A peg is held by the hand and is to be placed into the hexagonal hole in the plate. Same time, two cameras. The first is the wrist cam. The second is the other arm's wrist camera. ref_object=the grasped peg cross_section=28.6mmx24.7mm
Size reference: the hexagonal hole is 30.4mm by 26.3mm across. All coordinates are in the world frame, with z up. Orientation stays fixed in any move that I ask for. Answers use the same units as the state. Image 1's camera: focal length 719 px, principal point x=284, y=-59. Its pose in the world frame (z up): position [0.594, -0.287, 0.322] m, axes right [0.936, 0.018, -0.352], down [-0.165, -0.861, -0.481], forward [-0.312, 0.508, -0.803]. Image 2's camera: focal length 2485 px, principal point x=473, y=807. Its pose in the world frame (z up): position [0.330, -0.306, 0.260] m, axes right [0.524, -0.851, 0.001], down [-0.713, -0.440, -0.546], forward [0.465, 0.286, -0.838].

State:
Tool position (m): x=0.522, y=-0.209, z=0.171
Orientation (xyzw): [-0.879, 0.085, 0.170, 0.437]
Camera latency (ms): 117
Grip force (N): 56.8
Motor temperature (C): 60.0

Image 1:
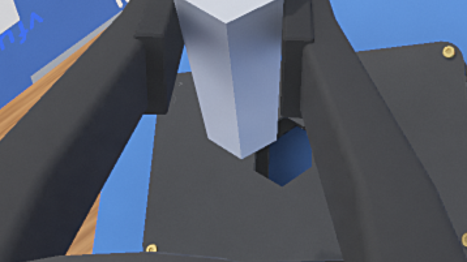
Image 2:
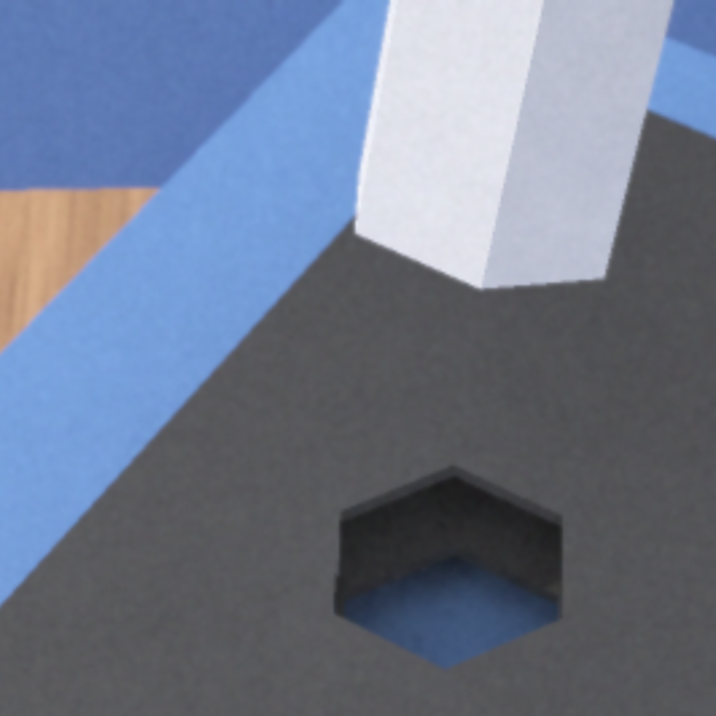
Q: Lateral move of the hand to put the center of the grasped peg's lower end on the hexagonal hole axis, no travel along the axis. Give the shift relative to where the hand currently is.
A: x=-0.004, y=0.002, z=0.000
